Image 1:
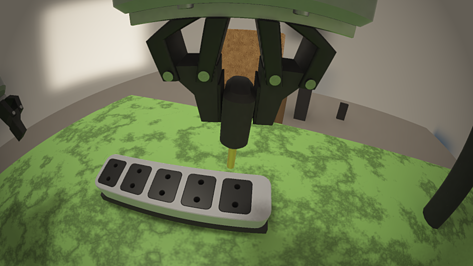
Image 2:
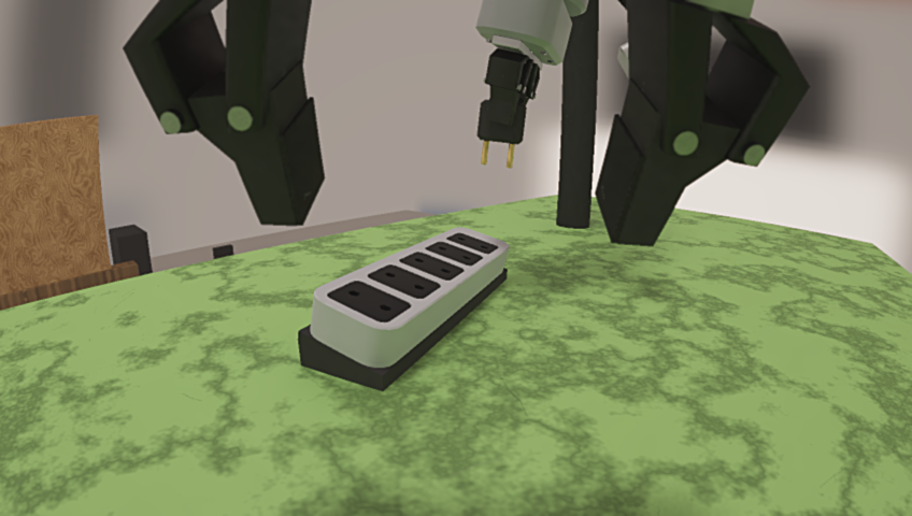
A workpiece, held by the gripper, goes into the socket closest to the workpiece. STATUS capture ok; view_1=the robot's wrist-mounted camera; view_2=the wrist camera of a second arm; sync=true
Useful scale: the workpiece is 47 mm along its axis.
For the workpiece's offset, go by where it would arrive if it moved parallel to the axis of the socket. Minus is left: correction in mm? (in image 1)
5.6 mm

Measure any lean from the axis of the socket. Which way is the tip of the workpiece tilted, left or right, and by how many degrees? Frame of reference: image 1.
Left, 4 degrees

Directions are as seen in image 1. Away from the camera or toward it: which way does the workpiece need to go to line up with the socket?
away

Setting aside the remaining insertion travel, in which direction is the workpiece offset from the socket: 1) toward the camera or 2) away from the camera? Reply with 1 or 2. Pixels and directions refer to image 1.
1

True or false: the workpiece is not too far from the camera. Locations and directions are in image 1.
True

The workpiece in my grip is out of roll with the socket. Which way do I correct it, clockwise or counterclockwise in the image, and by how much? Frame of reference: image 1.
Clockwise, by 3°.

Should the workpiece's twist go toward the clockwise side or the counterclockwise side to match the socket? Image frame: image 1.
clockwise

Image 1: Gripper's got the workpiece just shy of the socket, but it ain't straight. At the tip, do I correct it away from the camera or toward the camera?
Away

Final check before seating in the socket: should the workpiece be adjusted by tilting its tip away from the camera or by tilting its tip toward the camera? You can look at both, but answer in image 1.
It should be adjusted by tilting its tip 9° away from the camera.

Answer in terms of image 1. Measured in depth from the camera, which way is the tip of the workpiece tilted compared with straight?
Toward the camera
